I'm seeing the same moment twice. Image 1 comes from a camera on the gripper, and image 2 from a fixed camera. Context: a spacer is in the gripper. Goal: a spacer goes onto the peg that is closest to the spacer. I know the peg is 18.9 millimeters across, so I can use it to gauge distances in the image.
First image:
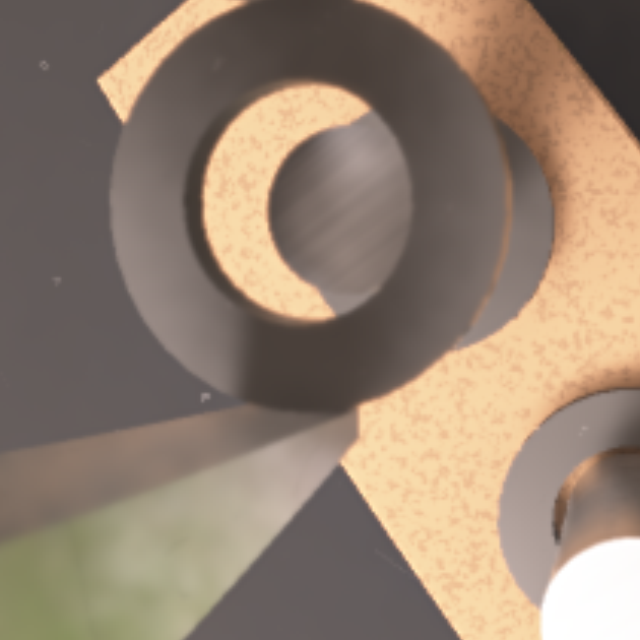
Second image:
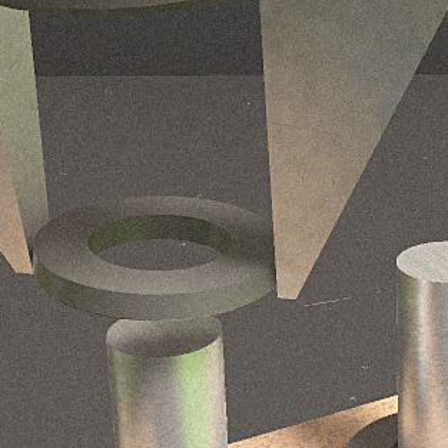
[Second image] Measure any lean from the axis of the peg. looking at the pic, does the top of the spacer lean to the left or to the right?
right
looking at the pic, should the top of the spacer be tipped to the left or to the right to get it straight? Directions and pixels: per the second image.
left
